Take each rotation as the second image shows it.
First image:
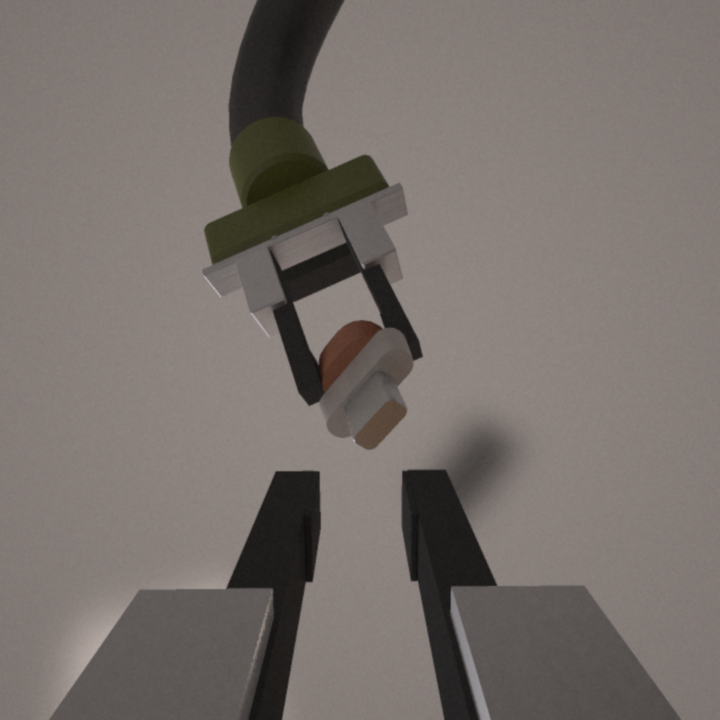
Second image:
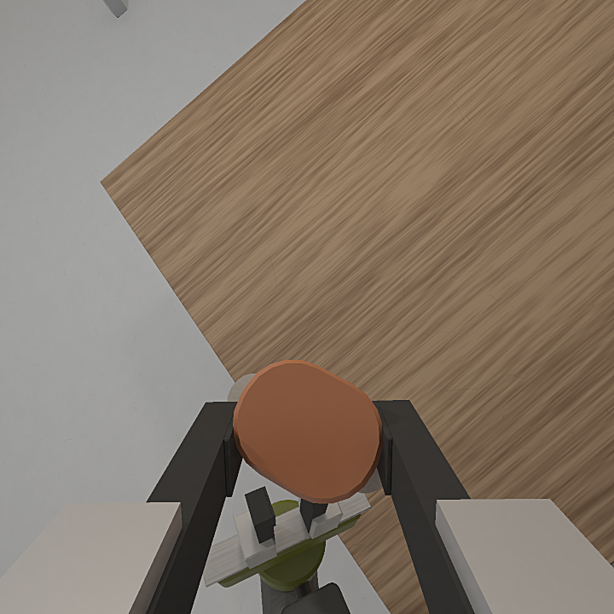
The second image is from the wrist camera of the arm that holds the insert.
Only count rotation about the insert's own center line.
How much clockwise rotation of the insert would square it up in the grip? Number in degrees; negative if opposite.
-29
